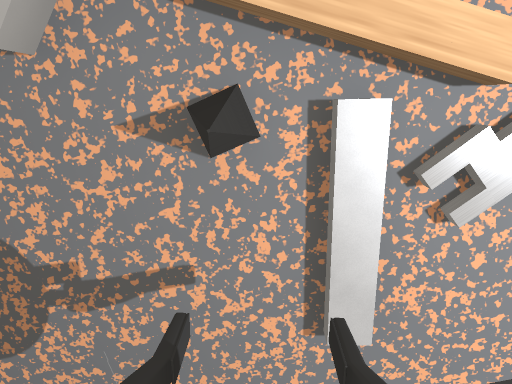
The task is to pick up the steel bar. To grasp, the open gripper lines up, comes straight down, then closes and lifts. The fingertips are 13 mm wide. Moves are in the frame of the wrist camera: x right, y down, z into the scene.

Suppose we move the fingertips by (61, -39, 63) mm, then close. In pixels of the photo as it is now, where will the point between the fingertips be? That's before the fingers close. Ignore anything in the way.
(352, 227)

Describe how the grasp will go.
It's held firmly, and lifts cleanly.

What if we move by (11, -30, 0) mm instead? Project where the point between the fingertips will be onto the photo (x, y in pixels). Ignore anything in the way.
(282, 262)

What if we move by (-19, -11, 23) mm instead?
(222, 288)

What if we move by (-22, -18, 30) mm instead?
(218, 272)
